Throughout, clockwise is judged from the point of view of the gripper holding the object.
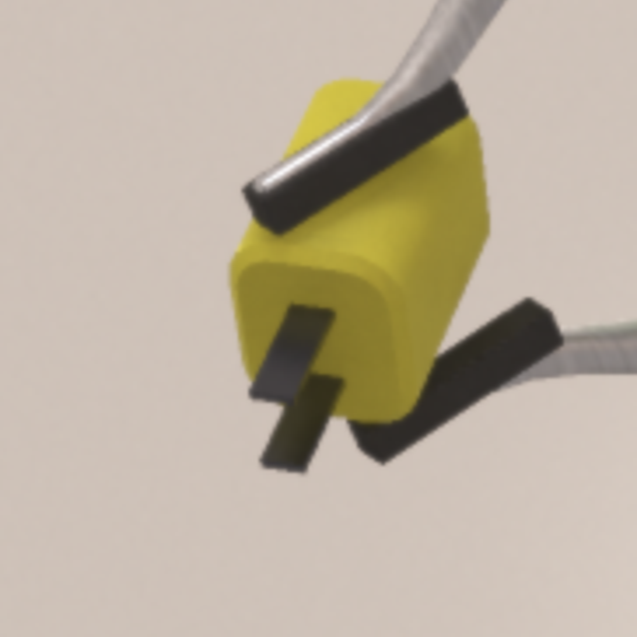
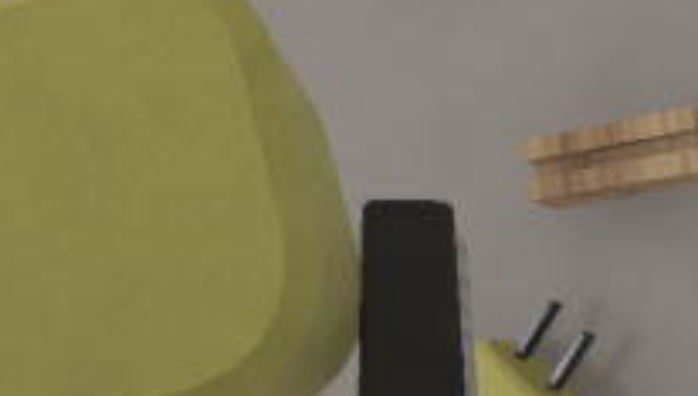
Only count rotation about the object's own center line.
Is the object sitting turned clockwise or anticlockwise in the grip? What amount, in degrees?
16.8° anticlockwise
